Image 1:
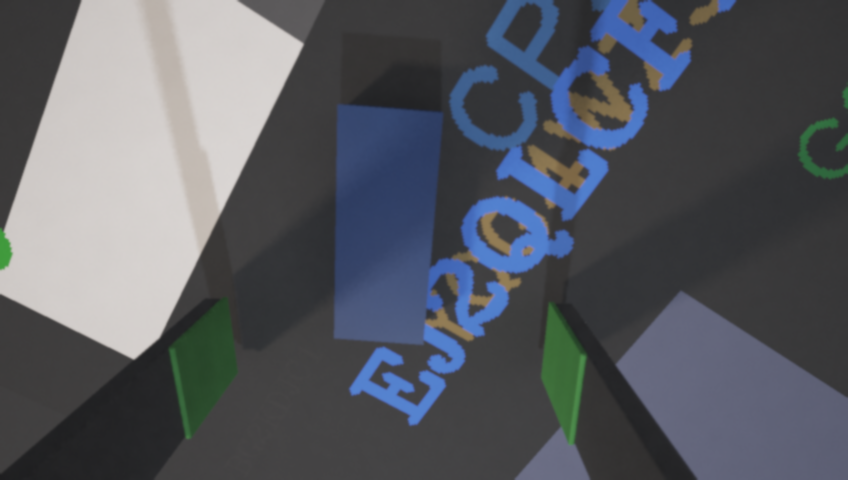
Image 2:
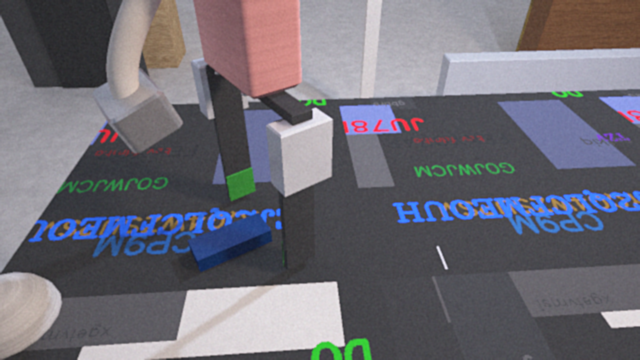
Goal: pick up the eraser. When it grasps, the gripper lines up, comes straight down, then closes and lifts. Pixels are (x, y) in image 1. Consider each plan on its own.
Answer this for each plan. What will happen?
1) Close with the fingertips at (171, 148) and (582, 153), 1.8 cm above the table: The fingers miss it, and close on air.
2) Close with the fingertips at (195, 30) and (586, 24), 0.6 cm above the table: The fingers miss it, and close on air.
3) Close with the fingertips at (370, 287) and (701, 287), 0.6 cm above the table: A finger hits the eraser on the way in.
